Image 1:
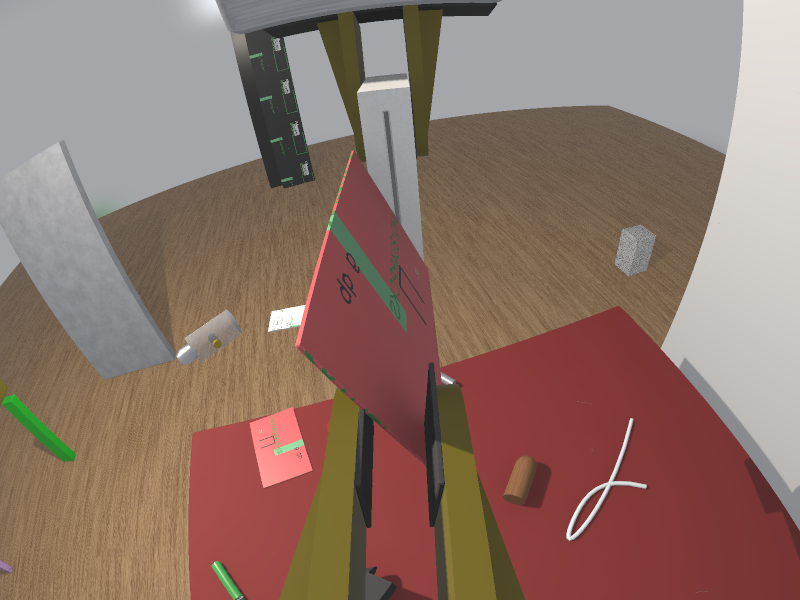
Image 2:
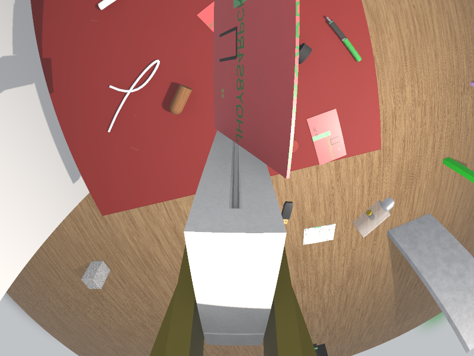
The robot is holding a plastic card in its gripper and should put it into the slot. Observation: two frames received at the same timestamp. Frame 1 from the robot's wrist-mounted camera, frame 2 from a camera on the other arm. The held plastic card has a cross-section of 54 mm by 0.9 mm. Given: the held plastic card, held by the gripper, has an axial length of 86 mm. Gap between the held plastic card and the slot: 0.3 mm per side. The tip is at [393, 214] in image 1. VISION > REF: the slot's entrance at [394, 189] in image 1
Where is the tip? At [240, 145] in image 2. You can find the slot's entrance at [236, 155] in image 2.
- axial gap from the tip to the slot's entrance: 0.2 mm
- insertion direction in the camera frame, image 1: [-0.01, -0.64, 0.77]
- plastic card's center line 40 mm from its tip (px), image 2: [242, 21]
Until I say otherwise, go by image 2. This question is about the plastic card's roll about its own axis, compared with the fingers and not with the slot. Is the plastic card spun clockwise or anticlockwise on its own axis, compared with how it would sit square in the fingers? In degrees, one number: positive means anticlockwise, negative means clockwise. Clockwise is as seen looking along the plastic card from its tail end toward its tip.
28.1
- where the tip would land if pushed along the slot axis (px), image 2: [240, 146]
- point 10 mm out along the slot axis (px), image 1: [394, 202]
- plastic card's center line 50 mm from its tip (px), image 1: [393, 306]
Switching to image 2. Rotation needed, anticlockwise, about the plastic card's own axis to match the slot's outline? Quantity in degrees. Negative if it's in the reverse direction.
-23.1
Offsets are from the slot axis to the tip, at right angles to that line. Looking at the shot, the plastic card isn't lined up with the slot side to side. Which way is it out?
Right
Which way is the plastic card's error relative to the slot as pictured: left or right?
Right
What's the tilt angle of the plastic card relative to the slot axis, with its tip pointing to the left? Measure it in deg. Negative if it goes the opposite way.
-0.3
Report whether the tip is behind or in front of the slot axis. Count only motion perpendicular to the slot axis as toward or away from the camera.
behind
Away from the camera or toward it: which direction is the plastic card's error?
Away from the camera.
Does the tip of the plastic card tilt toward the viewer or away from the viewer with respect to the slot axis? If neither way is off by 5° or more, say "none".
none
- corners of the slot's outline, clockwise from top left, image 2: [234, 133], [238, 133], [239, 204], [231, 204]
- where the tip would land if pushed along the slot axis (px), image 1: [393, 214]
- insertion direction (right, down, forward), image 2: [-0.01, 0.90, 0.44]
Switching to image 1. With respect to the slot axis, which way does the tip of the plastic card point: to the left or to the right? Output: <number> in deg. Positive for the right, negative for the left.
-0.3
